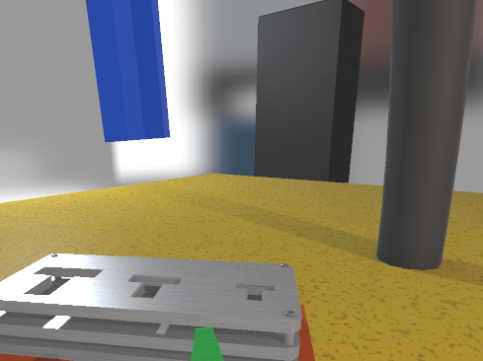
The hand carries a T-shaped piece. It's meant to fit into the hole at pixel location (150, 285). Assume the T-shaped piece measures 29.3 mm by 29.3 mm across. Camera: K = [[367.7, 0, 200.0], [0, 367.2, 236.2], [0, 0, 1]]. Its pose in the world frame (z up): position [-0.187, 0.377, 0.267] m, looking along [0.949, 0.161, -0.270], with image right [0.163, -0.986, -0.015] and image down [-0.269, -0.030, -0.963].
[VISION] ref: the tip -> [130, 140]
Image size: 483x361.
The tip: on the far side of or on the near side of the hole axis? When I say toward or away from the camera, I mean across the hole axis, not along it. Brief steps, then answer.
Tip at [130, 140], hole at [150, 285]
Gap along the axis ≈ 81.1 mm
Pushed straight in, it lands at [140, 303]
Its miss has a component of 16.3 px to the near side
Scale that way ≈ 0.76 px/mm
Offset = 16.3 / 0.76 = 21.4 mm
=> Near side
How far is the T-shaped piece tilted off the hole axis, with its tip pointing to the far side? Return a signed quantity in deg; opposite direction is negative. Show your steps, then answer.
If it were straight, the T-shaped piece would be seen about 89° from end-on
It's seen about 90° from end-on
Its back end leans 90 - 89 = 1° to the far side, so its tip points to the near side
=> -1
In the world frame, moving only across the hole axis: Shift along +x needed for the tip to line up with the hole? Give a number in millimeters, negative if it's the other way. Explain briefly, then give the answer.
Move right ≈ 5.9 mm, along [0.32, -0.95, 0.00]
Move to the far side ≈ 21.5 mm, along [0.95, 0.32, 0.00]
x: 5.9 × 0.32 + 21.5 × 0.95 = 22.3 mm
=> 22.3
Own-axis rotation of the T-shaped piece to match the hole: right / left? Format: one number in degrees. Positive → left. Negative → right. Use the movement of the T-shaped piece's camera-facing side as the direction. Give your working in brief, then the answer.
Across its tip, its midline runs from [100, 142] to [160, 137]
Matched to the hole, that would run from [100, 142] to [161, 137]
So it's rolled about 2° left
=> -2
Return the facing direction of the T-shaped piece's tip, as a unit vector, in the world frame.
[0.00, -0.06, -1.00]
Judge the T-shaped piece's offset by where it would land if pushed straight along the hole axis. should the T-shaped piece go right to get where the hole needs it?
yes
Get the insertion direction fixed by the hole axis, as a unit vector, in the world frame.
[0.00, 0.00, -1.00]
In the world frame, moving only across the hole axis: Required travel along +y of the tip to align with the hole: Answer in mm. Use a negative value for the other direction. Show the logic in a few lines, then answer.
Move right ≈ 5.9 mm, along [0.32, -0.95, 0.00]
Move to the far side ≈ 21.5 mm, along [0.95, 0.32, 0.00]
y: 5.9 × -0.95 + 21.5 × 0.32 = 1.3 mm
=> 1.3
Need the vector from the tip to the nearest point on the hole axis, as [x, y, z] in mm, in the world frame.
[22.2, 1.4, 0.0]
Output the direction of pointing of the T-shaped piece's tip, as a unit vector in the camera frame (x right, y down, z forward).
[0.07, 0.96, 0.26]
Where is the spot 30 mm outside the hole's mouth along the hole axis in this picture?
[147, 235]
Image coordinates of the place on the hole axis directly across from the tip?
[142, 139]
